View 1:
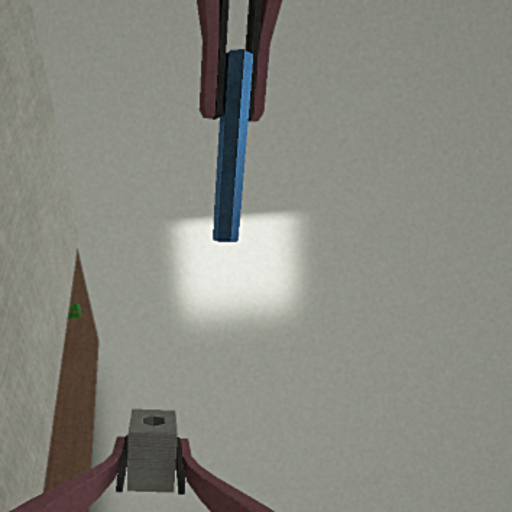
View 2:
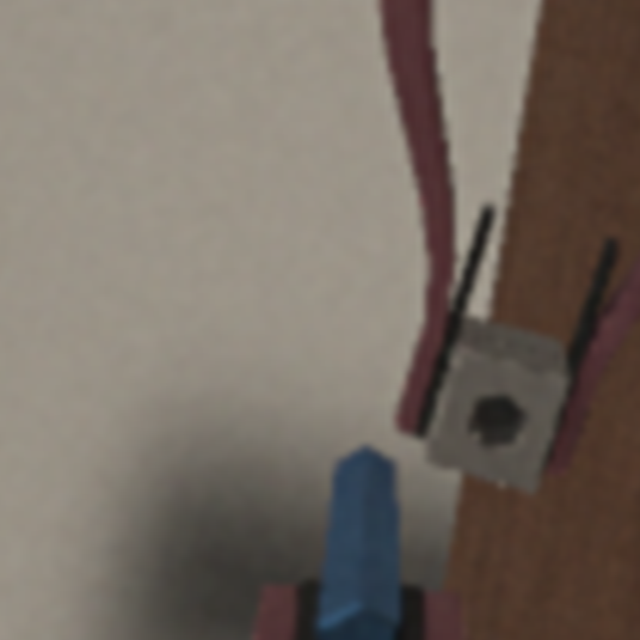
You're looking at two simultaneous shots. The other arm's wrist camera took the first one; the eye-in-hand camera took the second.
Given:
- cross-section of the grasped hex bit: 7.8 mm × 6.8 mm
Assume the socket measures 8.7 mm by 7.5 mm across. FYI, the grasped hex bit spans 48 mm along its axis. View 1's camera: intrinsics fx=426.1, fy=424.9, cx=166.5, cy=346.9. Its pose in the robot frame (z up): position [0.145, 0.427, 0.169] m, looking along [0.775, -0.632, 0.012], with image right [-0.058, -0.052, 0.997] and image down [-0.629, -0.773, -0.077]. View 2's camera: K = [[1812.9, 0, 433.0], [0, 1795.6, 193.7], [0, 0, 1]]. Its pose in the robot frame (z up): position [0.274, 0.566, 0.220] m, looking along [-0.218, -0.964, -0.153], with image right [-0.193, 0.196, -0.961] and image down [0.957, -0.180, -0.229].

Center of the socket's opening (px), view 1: (153, 420)
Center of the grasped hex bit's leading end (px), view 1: (225, 241)
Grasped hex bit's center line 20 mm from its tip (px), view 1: (230, 168)
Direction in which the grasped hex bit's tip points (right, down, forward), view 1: [-0.03, 0.95, 0.32]
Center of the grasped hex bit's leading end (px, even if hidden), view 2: (366, 478)
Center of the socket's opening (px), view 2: (497, 422)
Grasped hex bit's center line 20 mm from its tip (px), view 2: (363, 538)
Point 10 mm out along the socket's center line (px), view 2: (499, 443)
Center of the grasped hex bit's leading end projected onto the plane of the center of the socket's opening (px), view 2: (384, 337)
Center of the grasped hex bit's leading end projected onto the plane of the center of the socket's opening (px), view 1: (209, 432)

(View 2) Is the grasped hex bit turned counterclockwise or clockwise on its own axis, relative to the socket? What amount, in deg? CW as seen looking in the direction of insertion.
Hard to tell from this view: probably between 1° counterclockwise and 29° counterclockwise. A closer look or another angle would help.

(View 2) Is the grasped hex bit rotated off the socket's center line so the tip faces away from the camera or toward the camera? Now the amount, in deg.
2° away

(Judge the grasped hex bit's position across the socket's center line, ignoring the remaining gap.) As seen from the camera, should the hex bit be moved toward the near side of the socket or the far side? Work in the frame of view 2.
far

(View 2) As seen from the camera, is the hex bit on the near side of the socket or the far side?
near

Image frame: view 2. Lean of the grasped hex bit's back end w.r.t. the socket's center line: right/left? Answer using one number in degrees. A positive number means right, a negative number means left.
2
